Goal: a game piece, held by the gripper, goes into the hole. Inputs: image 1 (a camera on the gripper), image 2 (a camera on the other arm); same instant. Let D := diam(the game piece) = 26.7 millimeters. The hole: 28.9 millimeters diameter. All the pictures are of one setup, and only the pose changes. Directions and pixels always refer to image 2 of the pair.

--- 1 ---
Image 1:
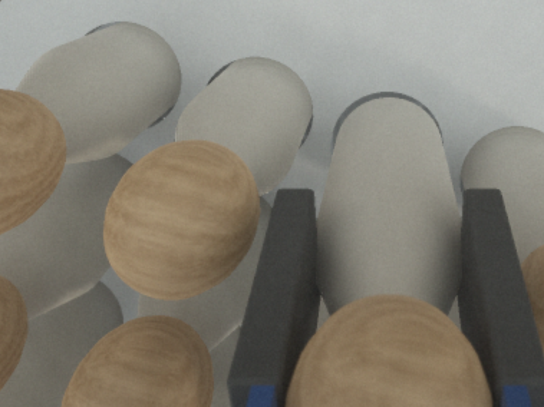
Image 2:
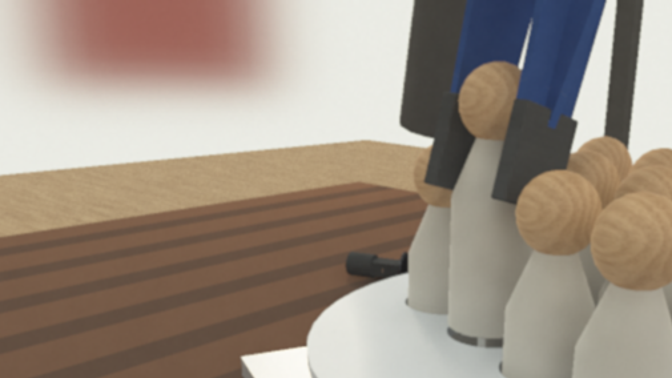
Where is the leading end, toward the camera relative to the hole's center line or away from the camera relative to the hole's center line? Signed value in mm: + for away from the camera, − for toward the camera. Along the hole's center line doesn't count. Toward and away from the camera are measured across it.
-0.1
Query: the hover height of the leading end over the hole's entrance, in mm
2.5 mm

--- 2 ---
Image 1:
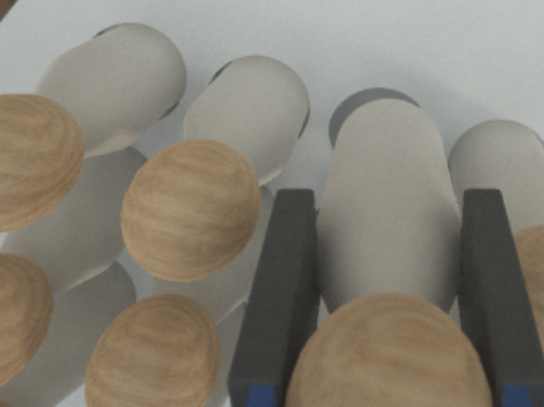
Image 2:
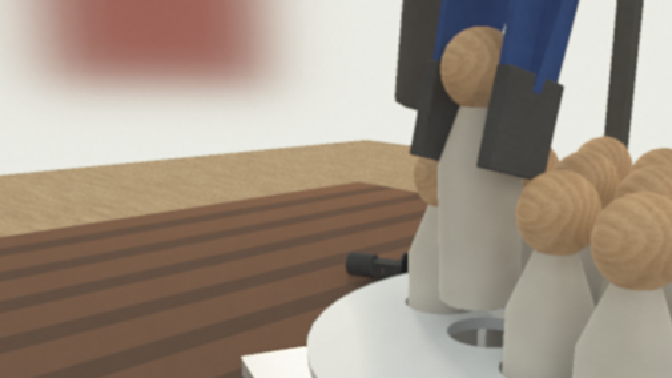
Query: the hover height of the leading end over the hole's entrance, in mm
12.2 mm

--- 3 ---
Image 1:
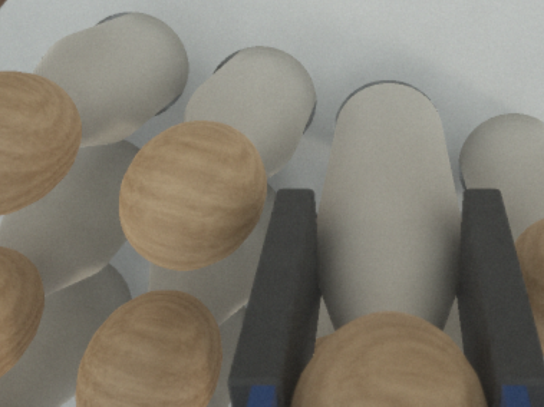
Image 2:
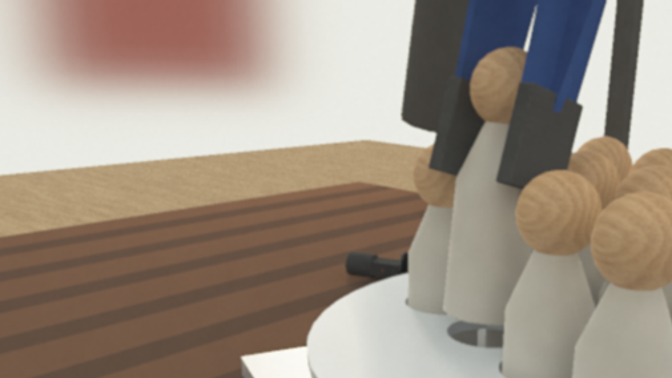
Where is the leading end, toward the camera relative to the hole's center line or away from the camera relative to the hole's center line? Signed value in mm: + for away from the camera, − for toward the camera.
-2.0
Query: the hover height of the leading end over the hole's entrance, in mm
7.1 mm

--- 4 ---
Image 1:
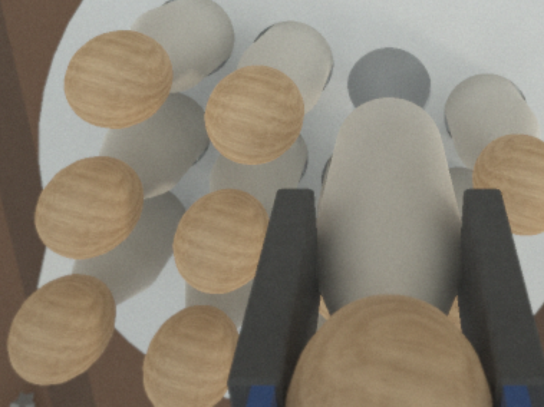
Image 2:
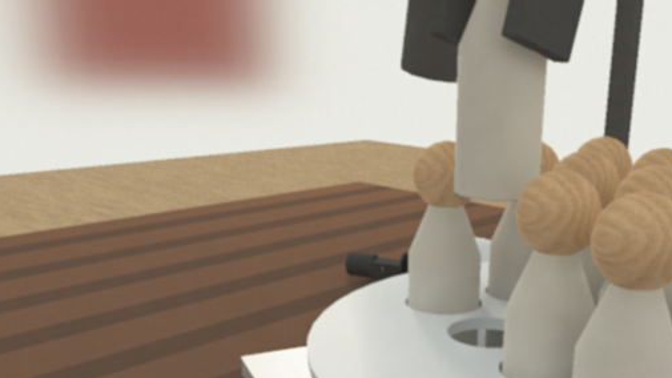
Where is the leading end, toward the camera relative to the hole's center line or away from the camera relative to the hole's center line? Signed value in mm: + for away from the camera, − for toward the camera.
0.0
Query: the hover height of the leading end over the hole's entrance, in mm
47.0 mm

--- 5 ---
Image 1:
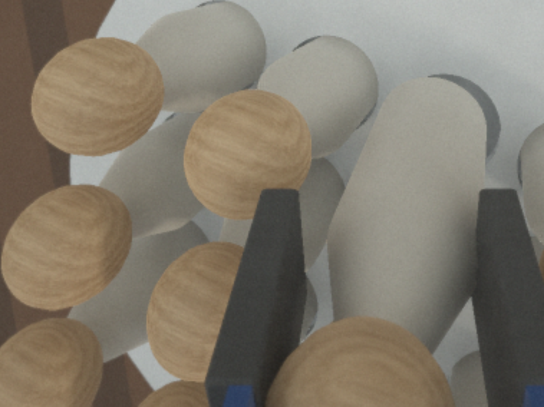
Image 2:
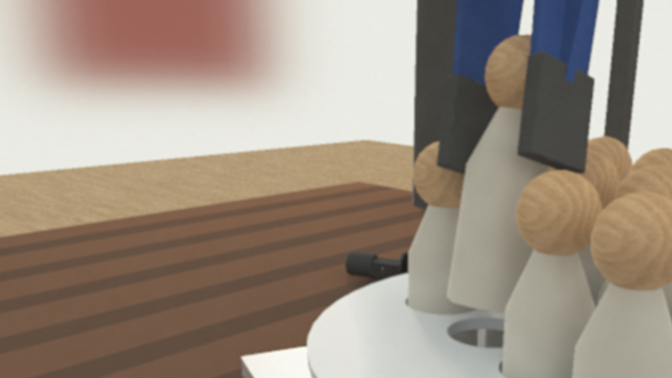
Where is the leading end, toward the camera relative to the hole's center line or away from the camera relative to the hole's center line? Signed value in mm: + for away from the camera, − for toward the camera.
-4.6
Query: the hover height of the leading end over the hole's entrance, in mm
11.7 mm
